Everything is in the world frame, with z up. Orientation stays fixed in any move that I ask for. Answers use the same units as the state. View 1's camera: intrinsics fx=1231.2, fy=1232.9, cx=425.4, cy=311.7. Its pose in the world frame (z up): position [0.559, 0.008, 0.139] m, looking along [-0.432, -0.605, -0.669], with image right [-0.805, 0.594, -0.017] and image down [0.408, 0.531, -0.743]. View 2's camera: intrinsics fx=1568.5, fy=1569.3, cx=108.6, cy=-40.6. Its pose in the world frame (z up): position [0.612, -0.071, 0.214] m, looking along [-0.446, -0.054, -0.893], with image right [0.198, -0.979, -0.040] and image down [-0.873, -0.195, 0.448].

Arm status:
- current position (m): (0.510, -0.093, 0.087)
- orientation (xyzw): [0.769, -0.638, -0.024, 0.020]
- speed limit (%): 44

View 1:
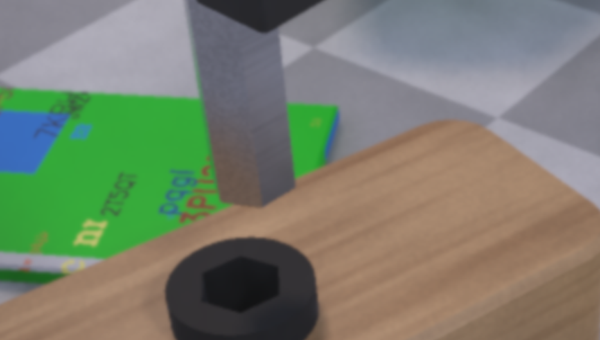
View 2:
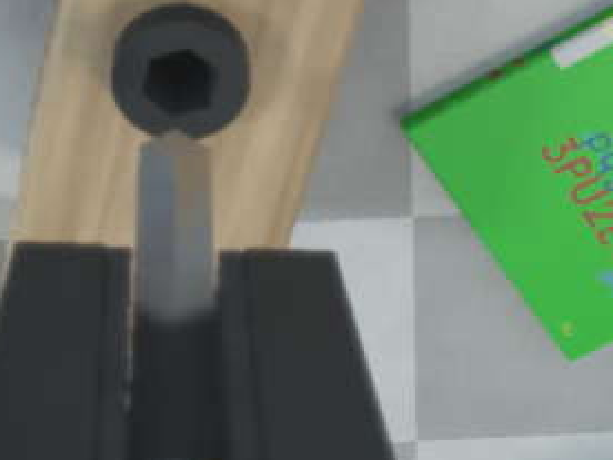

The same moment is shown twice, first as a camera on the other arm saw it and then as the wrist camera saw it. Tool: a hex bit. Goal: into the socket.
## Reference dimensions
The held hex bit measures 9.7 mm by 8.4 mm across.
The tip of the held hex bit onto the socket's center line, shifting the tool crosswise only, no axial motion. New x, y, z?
(0.513, -0.093, 0.087)
